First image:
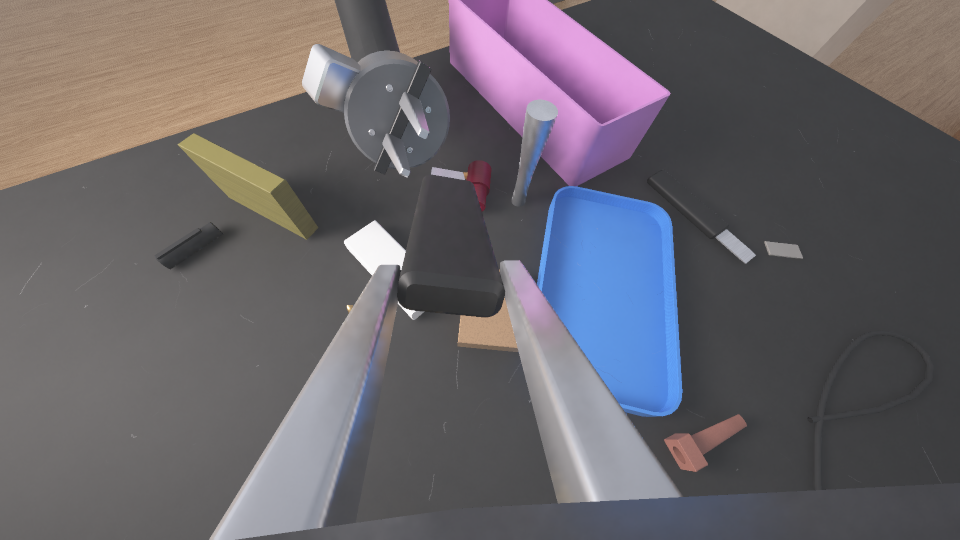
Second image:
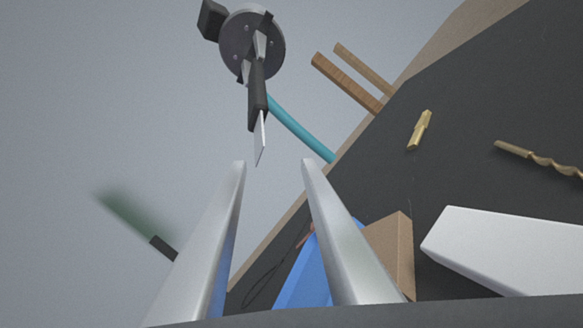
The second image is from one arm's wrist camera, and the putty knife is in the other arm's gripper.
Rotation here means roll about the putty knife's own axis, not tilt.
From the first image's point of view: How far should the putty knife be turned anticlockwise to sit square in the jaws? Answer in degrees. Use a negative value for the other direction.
+10

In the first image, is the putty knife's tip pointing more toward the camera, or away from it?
away

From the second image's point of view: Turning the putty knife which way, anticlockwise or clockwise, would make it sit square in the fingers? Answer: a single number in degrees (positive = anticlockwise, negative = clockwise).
-10

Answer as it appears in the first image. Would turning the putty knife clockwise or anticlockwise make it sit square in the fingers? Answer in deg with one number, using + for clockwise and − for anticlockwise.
-10
